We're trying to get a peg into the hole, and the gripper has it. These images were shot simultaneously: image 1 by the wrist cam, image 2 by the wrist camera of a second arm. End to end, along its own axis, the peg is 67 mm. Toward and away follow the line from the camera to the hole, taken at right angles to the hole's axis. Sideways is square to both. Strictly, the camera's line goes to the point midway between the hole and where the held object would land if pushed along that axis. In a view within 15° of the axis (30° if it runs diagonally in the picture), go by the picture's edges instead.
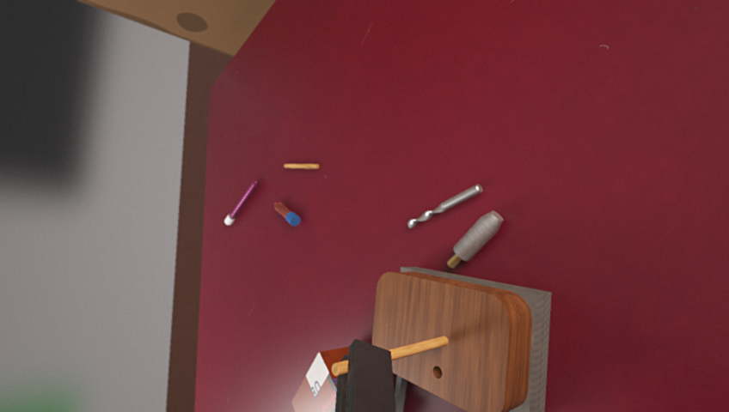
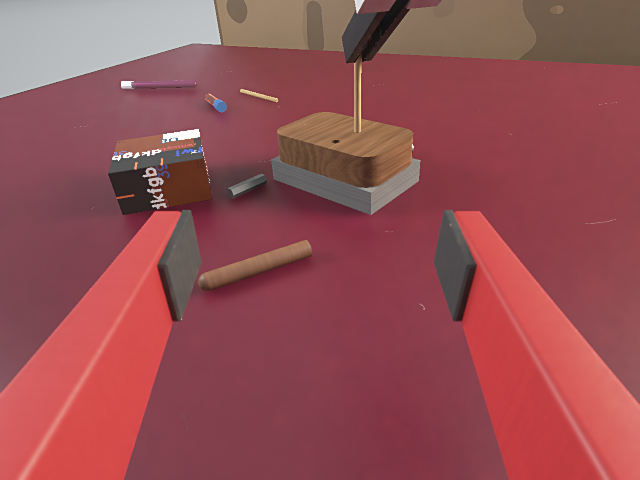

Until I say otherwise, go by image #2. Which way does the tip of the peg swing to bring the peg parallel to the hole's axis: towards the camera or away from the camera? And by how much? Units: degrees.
2° towards
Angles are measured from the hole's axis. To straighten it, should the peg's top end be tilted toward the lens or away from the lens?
Away from the lens, 2 degrees.
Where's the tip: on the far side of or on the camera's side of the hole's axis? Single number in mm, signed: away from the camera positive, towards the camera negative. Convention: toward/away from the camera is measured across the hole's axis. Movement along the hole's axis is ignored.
10.3
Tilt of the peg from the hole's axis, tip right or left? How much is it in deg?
1° left
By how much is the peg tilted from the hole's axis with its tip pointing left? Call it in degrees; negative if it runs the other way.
1
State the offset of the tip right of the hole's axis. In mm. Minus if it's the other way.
14.2
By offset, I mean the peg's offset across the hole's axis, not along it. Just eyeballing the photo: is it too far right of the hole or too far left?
It's too far right.
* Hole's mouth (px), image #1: [437, 372]
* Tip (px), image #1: [444, 340]
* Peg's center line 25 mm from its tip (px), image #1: [410, 349]
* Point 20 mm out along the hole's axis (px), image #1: [409, 380]
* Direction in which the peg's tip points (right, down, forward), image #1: [0.75, 0.08, 0.66]
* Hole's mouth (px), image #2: [335, 141]
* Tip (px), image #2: [357, 131]
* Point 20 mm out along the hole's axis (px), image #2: [334, 110]
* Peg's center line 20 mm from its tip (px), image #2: [357, 101]
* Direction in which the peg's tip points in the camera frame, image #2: [0.05, 0.81, 0.59]
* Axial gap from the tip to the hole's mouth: 2.0 mm
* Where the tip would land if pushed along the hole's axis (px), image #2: [357, 134]
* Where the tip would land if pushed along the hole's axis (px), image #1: [447, 340]
